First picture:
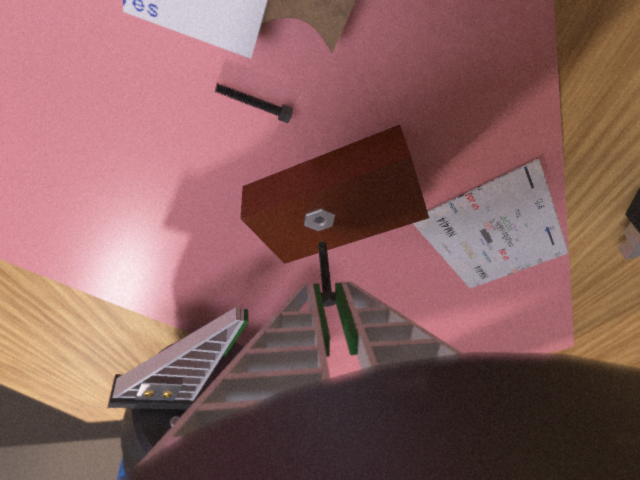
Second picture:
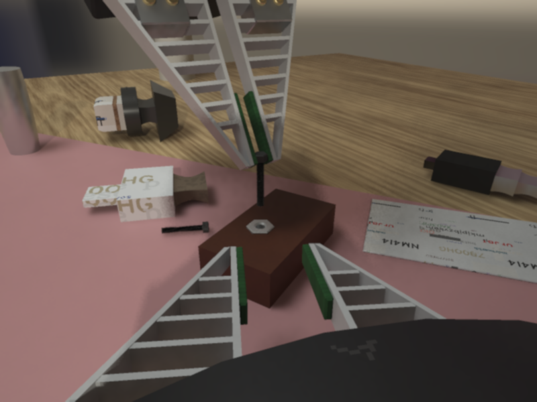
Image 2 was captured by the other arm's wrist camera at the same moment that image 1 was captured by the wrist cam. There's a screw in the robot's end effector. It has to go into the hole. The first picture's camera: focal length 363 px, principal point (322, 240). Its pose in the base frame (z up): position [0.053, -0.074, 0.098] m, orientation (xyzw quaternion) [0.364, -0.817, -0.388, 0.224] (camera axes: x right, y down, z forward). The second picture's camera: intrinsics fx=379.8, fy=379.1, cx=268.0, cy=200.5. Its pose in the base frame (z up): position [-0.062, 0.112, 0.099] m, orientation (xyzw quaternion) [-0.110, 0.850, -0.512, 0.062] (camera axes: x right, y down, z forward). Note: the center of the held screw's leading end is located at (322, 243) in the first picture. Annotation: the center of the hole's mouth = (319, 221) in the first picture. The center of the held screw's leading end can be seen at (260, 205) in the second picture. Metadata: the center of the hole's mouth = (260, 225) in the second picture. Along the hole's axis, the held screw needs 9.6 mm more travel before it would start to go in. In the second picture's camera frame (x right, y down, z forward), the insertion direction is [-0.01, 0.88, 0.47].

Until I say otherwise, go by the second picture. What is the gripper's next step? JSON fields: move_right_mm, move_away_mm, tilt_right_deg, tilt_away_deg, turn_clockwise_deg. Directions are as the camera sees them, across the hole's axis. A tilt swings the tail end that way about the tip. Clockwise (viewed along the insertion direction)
{"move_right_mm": -0.1, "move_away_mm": 0.0, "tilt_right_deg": 0, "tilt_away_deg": 0, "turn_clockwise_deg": 0}
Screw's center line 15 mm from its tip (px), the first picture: (326, 282)
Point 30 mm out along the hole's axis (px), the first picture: (327, 298)
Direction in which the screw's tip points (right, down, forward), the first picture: [-0.08, -0.80, 0.60]
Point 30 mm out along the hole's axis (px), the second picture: (260, 157)
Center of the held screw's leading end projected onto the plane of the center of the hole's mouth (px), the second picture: (260, 225)
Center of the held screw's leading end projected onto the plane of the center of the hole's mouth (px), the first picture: (320, 221)
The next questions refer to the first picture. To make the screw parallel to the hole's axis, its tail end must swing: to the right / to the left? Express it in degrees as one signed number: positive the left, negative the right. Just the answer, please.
-0.2
